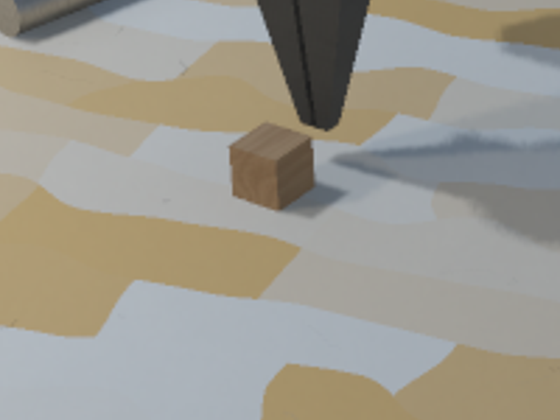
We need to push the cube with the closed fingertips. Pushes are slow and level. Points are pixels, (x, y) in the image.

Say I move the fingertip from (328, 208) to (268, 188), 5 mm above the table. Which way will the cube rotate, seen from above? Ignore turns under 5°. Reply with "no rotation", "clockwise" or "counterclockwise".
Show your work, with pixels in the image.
In the image, it goes mostly left.
The center of mass is at (272, 166). Projected to the push's height, it's at (273, 179).
The push's line passes below the center of mass.
Pushing left, below the center of mass, turns it clockwise.
Answer: clockwise
